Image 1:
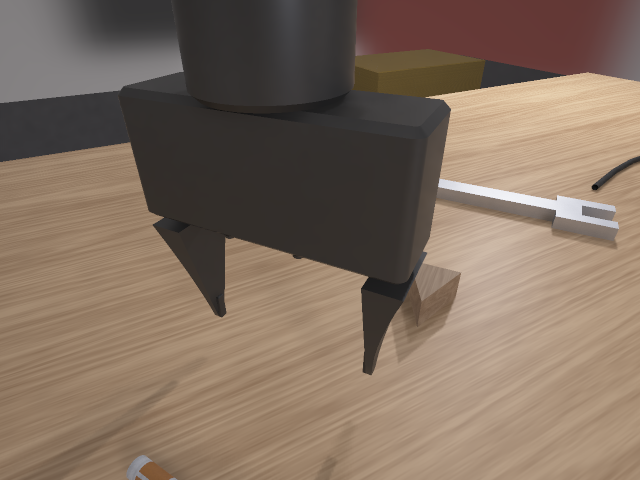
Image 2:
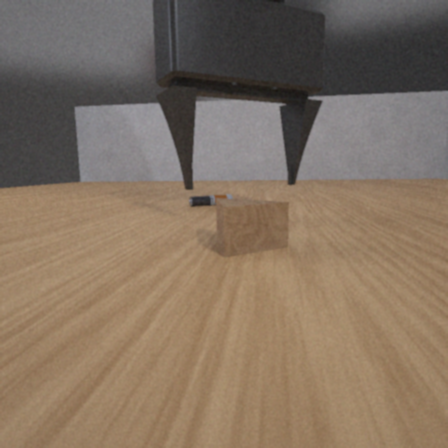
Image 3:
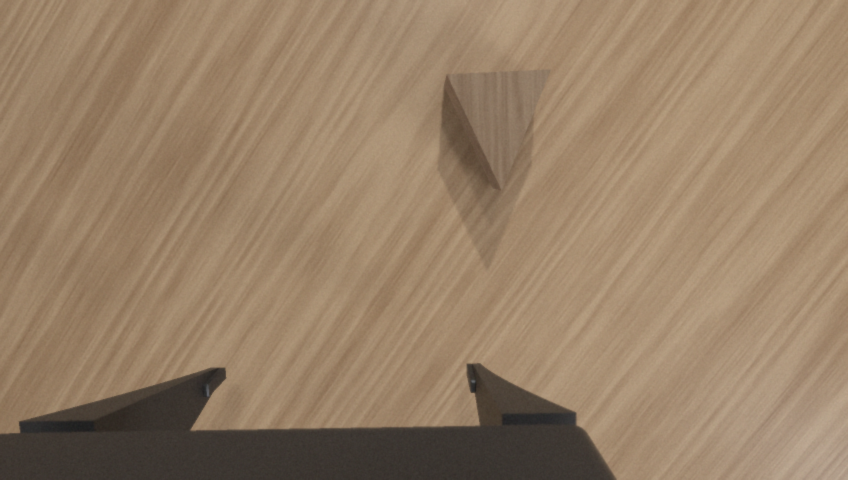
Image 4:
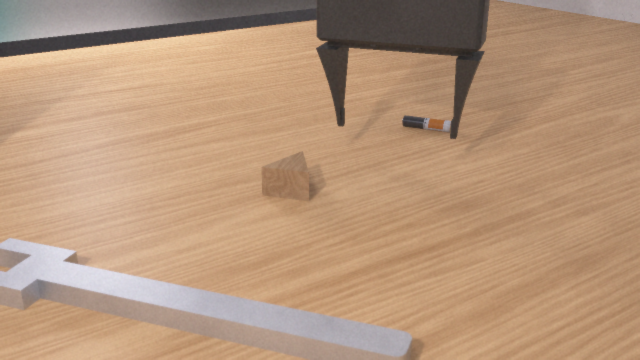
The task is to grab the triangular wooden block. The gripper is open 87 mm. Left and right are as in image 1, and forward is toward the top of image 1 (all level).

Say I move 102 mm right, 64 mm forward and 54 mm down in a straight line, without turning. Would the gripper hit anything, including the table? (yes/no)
yes
